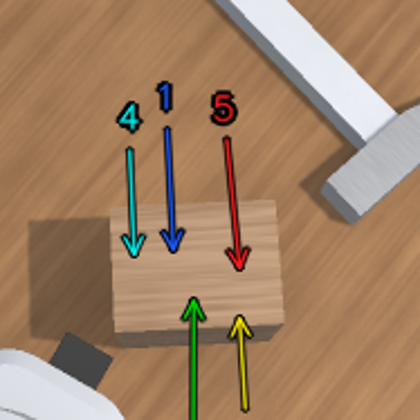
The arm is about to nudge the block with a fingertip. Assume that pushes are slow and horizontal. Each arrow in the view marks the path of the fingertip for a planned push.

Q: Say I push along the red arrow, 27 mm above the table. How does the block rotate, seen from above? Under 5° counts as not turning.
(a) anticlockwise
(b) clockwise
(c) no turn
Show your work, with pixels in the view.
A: The push goes from [226, 139] to [239, 268].
In the view, it goes mostly down.
The center of mass is at [194, 278].
The push's line passes right of the center of mass.
Pushing down, right of the center of mass, turns it clockwise.
Answer: b
